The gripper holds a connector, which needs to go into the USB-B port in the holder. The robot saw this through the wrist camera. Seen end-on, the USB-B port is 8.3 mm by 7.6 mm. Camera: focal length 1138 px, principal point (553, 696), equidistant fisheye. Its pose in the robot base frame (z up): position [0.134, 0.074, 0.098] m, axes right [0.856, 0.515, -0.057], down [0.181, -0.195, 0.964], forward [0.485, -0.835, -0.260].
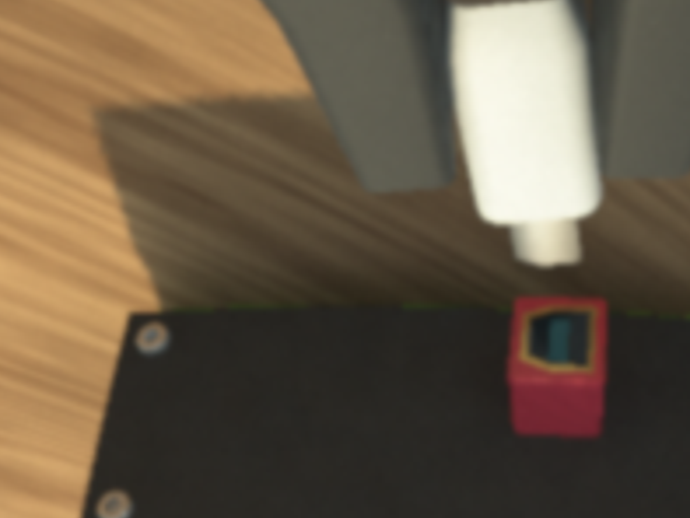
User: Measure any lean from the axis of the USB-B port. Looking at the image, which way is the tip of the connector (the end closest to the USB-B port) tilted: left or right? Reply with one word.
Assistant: right
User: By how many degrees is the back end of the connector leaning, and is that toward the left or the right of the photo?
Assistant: 4°, toward the left.
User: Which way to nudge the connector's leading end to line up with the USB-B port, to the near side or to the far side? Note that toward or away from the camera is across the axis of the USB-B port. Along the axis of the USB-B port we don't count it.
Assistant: Near side
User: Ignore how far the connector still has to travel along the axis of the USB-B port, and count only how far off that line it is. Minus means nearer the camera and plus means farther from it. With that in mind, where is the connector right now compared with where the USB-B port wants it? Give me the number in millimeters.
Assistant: +7 mm
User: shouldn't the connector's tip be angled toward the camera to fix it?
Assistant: yes
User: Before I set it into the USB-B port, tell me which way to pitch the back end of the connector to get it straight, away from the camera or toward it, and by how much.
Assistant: Away from the camera by 4°
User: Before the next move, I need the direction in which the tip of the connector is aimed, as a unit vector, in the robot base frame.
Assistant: [0.57, -0.82, -0.07]
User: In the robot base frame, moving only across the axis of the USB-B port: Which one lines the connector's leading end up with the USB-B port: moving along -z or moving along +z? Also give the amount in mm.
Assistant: +z, 7 mm
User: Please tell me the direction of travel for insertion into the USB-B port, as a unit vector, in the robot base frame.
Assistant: [0.53, -0.85, 0.00]
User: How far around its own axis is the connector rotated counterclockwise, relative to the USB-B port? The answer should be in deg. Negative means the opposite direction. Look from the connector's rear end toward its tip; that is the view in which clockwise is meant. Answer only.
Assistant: +6
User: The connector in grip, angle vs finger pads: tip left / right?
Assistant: Right
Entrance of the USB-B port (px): (558, 337)
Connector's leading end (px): (547, 236)
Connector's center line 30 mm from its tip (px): (521, 64)
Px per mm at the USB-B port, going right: 8.2
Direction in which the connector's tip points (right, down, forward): [0.08, 0.20, 0.98]
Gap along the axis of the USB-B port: 11 mm
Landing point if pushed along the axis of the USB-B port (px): (548, 290)
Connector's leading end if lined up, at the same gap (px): (557, 285)
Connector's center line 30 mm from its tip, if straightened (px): (541, 50)
